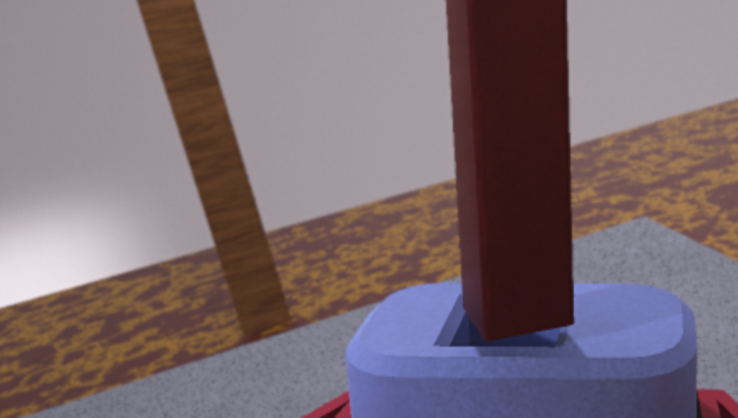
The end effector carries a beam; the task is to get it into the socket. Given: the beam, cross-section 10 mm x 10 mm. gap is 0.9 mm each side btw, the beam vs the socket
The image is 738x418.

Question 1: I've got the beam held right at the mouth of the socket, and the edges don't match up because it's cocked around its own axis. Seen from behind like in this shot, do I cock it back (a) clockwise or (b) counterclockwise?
a
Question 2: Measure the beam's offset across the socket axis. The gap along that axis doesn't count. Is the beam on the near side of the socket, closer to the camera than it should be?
Yes
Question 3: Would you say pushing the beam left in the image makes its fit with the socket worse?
No
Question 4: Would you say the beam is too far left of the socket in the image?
No
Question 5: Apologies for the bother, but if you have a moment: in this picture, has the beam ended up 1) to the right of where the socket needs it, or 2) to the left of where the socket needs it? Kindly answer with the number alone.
1
